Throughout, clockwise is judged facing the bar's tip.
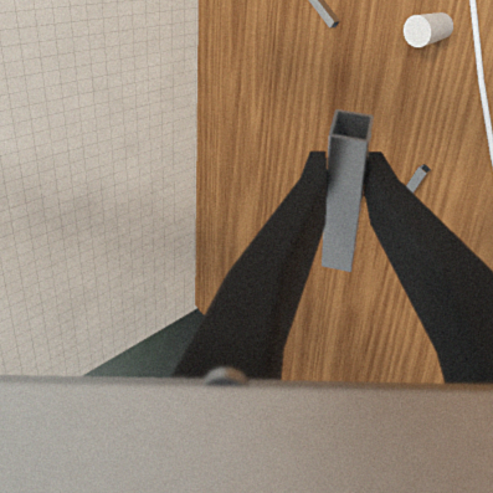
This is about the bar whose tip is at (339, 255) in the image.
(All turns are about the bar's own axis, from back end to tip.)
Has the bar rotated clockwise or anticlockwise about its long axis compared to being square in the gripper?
Anticlockwise
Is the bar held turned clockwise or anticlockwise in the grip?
Anticlockwise
